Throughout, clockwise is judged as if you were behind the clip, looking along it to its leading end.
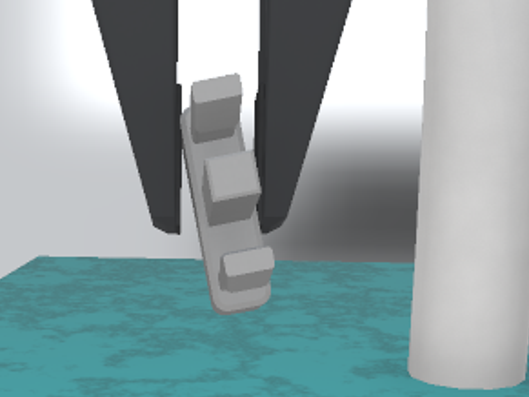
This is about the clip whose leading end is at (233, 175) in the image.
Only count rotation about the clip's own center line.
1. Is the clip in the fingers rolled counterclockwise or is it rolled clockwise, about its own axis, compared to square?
Clockwise
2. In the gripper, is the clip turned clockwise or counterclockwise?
Clockwise
